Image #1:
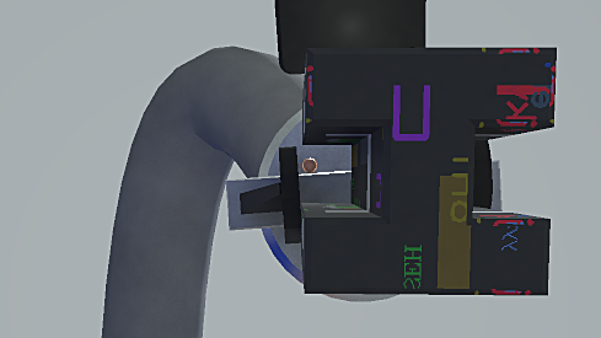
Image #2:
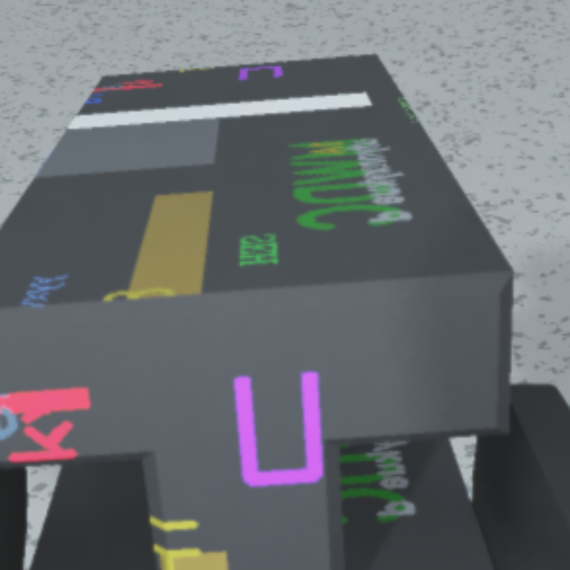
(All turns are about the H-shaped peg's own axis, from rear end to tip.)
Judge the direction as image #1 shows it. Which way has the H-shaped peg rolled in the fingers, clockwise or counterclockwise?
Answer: Clockwise
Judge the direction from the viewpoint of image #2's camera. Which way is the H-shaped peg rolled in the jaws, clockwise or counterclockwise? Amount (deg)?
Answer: Counterclockwise, 4°
